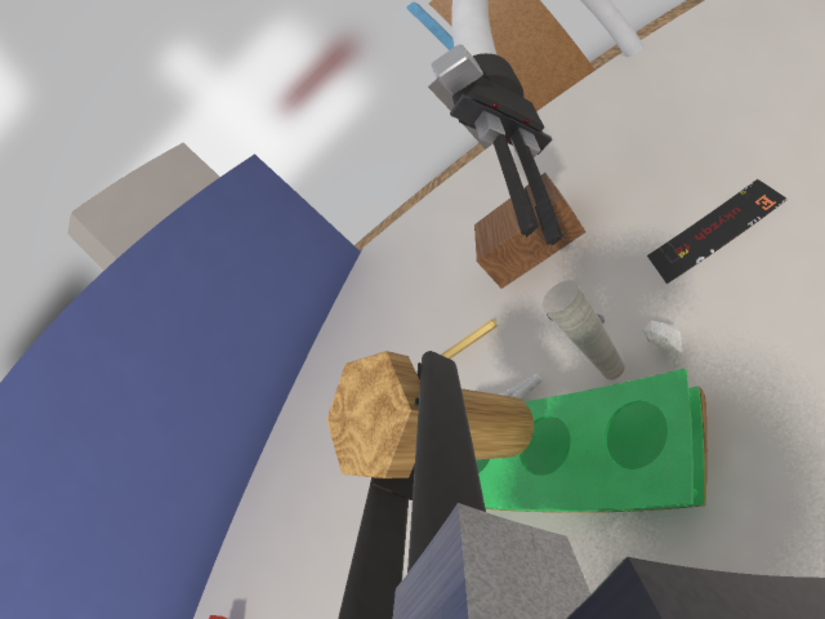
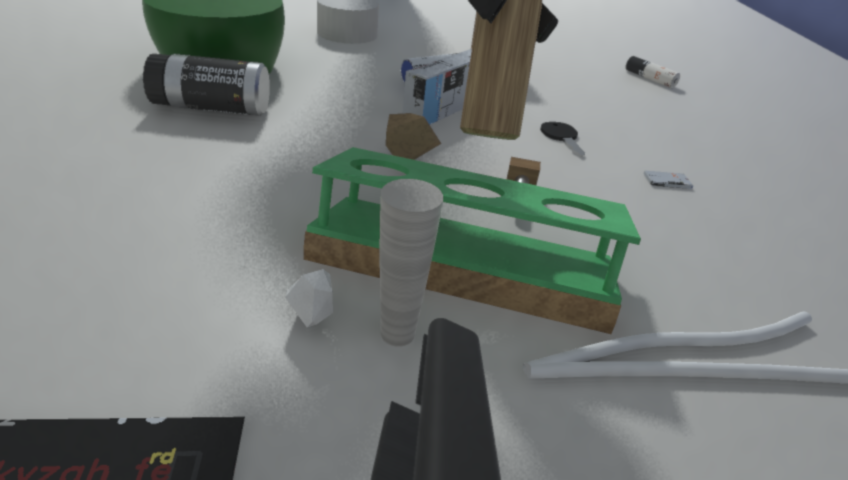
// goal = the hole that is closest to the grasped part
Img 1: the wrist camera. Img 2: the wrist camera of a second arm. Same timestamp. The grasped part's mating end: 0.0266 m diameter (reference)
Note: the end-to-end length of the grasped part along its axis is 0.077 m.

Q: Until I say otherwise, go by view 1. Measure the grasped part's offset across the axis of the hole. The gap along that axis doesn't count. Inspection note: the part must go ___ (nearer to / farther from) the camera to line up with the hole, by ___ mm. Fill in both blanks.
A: Nearer to, 3 mm
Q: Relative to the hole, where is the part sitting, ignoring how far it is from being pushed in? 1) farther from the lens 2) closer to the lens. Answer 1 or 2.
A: 1
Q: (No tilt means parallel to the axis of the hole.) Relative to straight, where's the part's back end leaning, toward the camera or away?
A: It's leaning toward the camera.
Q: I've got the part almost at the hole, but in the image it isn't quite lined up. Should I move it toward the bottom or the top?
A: bottom
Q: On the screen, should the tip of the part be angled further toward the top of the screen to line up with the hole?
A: No
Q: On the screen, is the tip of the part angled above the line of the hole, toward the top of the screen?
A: Yes
